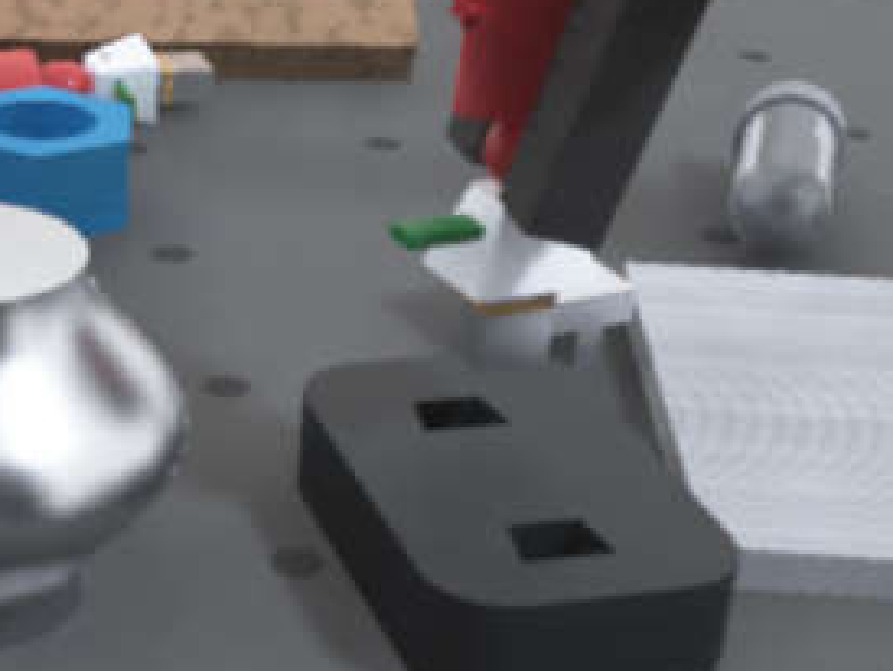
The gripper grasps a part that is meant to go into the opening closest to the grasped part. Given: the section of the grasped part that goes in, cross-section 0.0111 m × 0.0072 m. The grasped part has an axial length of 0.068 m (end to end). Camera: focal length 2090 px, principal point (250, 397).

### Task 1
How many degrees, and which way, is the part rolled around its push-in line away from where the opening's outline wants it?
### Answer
12° counterclockwise.
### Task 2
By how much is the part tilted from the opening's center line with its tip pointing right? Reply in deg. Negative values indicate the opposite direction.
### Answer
-2
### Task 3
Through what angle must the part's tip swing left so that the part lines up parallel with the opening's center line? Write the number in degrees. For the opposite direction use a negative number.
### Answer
-2
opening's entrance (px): (457, 413)
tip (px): (496, 357)
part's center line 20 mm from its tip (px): (518, 220)
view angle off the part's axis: 65 degrees
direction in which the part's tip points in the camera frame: [-0.09, 0.88, 0.46]
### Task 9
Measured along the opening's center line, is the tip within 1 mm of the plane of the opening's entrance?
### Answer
no
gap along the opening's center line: 10 mm
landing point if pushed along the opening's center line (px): (488, 421)
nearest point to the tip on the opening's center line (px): (464, 349)
